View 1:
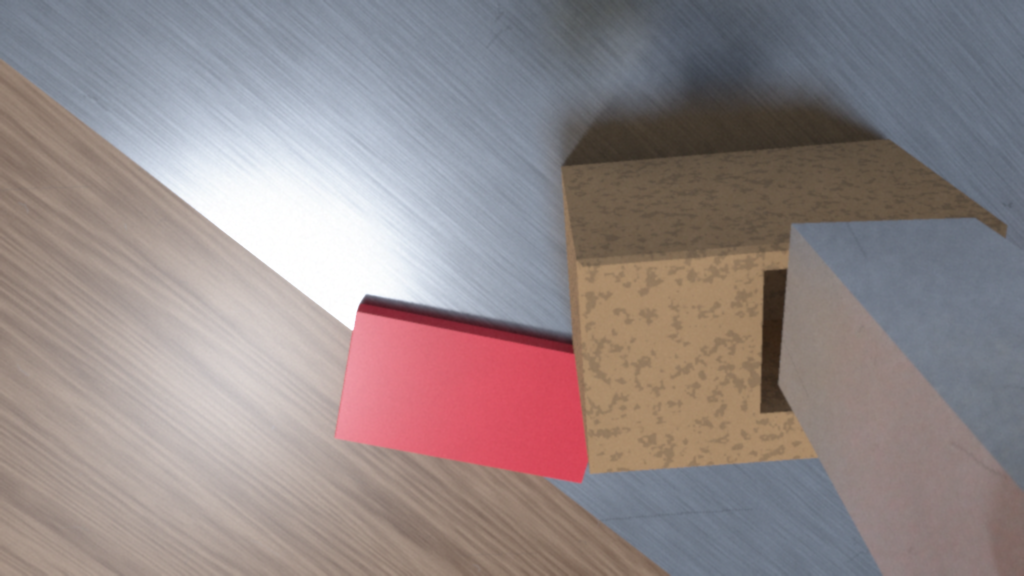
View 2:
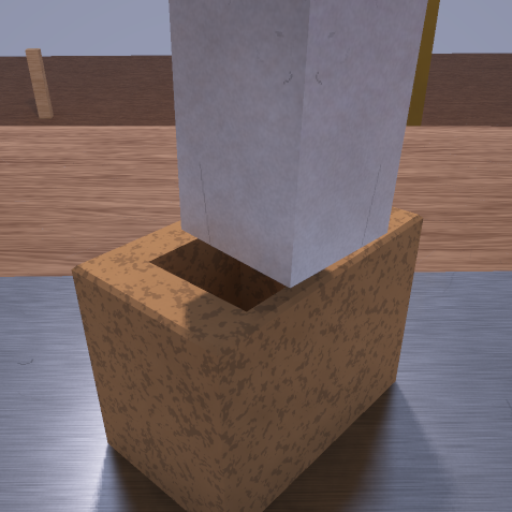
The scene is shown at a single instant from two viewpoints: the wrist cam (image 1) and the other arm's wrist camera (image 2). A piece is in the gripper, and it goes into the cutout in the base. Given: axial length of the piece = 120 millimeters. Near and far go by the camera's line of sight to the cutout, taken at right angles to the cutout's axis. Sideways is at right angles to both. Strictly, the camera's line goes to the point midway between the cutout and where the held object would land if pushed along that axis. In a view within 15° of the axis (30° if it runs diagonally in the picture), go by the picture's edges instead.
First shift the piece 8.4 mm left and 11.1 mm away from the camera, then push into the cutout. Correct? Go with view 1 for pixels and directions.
No. Roll the piece 2.9 degrees counterclockwise, as seen from its rear end. Then make that move, and guide it straight in.
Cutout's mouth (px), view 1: (843, 338)
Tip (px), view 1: (872, 304)
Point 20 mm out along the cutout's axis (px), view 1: (878, 387)
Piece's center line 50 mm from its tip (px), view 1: (999, 446)
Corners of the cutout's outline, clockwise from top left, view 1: (763, 270), (934, 256), (918, 402), (759, 413)
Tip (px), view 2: (284, 231)
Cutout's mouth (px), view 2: (242, 258)
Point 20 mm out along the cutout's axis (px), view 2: (241, 184)
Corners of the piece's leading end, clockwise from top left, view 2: (181, 229), (279, 189), (387, 232), (290, 288)
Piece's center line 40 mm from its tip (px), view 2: (295, 43)
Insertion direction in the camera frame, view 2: [0.02, 0.84, 0.54]
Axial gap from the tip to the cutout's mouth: 12.6 mm
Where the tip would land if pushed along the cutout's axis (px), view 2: (283, 278)
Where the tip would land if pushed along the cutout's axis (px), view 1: (850, 277)
